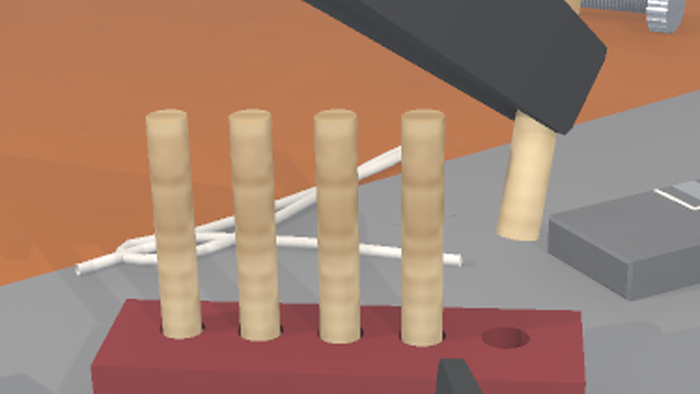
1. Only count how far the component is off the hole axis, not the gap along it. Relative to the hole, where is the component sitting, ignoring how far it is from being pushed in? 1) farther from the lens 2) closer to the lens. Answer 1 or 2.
1

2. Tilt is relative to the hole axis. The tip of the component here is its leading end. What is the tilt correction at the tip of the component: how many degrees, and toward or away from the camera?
11° away from the camera

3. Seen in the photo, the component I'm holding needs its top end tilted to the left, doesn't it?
Yes

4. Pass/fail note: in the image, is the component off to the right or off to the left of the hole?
Off to the right
